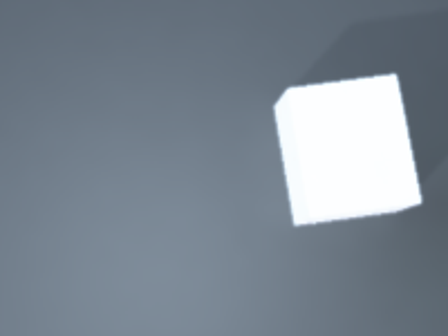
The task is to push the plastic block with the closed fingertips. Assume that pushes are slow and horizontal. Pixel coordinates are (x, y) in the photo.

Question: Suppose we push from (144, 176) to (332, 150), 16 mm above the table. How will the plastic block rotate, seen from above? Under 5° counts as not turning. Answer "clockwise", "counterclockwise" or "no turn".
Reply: no turn

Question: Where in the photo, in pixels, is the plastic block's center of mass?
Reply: (343, 152)

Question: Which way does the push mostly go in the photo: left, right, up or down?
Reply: right
